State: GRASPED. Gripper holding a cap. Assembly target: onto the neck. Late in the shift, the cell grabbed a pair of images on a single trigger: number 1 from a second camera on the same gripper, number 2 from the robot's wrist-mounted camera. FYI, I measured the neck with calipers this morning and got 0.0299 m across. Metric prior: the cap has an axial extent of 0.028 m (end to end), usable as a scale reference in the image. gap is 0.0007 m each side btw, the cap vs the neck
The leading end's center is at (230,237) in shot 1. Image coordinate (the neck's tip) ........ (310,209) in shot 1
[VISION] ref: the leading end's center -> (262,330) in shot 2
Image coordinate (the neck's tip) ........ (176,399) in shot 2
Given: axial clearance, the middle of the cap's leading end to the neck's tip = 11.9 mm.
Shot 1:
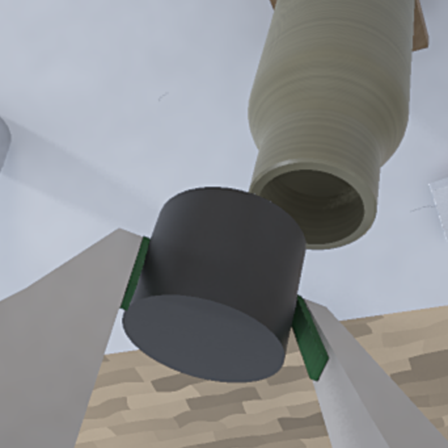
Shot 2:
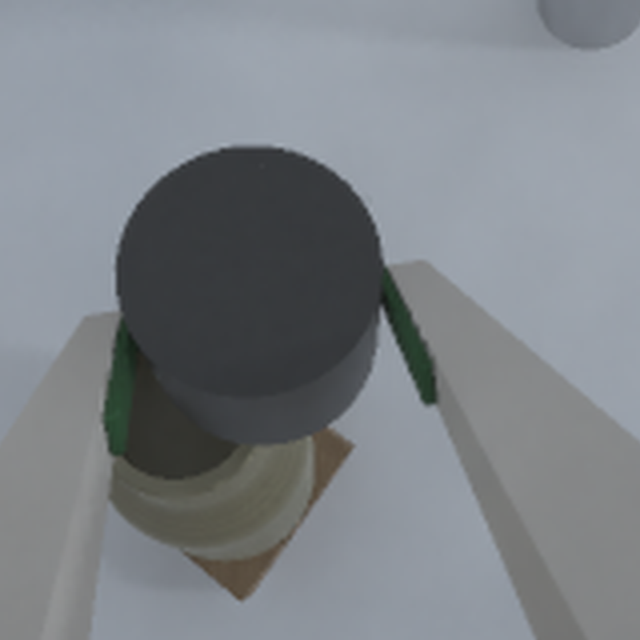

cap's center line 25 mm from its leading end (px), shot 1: (204,331)
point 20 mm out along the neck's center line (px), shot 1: (298,275)
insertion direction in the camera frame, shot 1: [0.23, -0.75, 0.62]
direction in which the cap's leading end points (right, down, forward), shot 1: [0.25, -0.79, 0.56]
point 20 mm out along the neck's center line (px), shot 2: (157,374)
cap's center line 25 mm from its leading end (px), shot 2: (248,271)
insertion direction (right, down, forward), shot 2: [0.11, 0.38, 0.92]
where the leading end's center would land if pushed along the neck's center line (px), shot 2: (266,348)
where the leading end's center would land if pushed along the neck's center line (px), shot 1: (240,200)
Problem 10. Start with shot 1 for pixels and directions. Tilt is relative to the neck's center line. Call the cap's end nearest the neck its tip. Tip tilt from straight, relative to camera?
4° toward the camera.
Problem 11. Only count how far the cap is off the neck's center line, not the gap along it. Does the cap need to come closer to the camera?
Yes.
